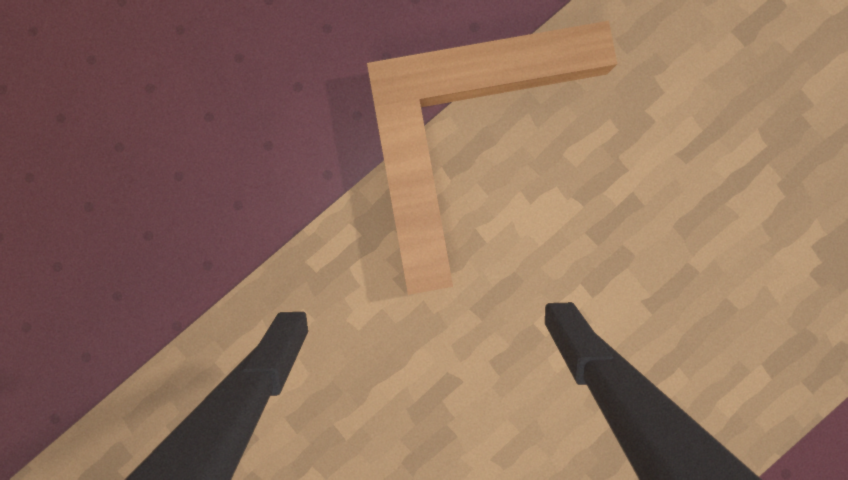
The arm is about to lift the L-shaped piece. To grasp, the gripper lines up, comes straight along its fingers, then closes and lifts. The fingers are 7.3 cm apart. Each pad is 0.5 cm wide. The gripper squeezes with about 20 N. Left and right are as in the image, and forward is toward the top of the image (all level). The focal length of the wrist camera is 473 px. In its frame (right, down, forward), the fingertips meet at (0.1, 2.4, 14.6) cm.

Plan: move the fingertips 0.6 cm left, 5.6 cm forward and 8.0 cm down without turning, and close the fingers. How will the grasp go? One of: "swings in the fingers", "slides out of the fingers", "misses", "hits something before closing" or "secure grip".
secure grip

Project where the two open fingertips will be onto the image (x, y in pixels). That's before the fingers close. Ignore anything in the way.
(337, 183) and (488, 178)

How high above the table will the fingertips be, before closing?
0.9 cm

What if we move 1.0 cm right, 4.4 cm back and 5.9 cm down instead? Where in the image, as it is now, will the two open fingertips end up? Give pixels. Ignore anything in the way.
(363, 407) and (533, 401)

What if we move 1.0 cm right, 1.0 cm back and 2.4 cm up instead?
(322, 373) and (607, 363)
